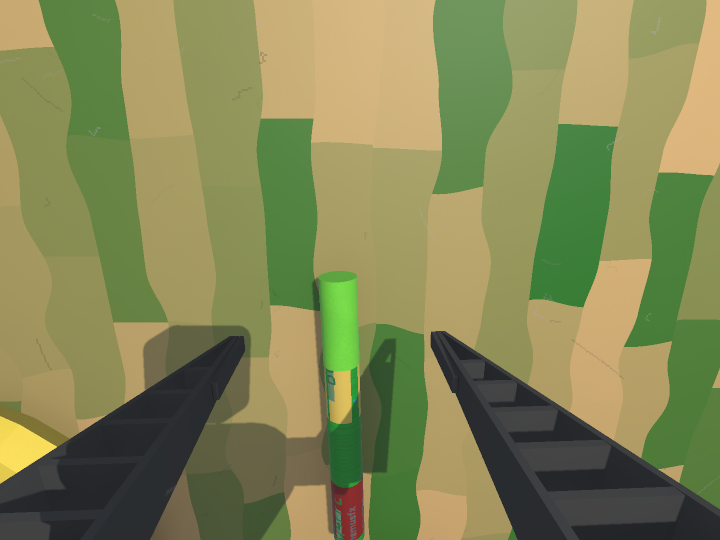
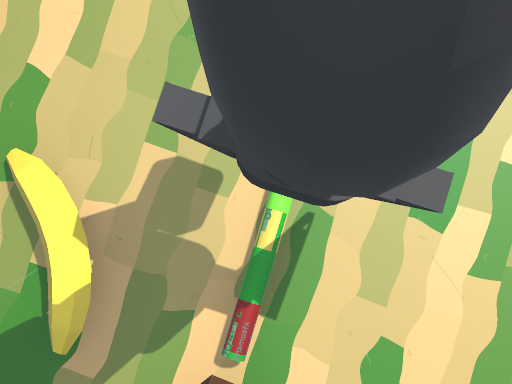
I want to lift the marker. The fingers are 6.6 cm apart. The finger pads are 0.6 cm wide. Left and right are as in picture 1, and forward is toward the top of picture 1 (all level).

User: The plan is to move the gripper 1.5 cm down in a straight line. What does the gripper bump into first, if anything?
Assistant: Nothing
